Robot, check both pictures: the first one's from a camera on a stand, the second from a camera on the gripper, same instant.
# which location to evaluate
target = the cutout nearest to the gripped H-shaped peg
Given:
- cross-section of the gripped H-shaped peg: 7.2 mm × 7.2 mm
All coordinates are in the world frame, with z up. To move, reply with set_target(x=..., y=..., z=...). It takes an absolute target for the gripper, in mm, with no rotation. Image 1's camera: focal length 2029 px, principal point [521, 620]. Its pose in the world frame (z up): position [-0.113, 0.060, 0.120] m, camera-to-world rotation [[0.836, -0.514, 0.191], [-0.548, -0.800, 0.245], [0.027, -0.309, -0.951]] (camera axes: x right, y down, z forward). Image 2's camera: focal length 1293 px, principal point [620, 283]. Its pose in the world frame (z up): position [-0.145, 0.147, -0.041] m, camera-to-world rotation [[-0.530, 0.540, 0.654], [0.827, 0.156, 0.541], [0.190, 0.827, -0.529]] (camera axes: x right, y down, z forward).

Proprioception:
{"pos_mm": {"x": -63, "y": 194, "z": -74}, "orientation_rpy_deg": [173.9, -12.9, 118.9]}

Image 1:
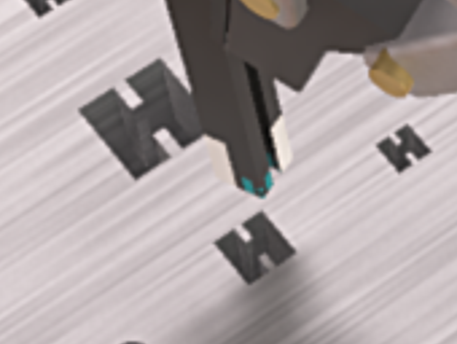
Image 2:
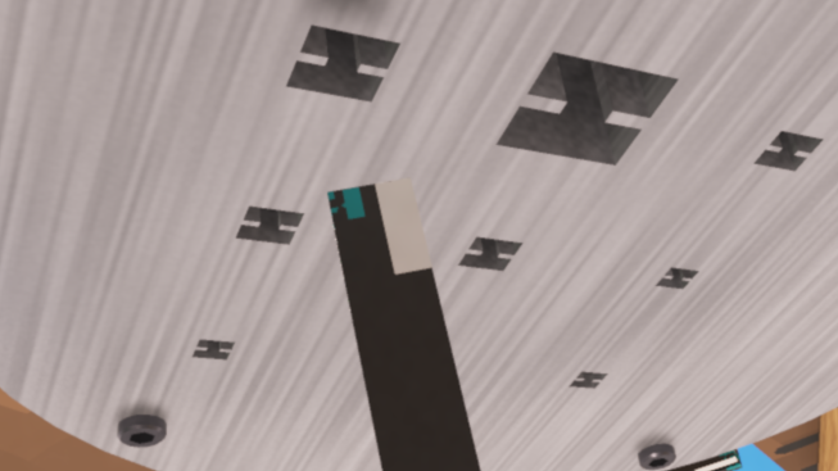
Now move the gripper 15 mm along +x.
set_target(x=-48, y=194, z=-74)
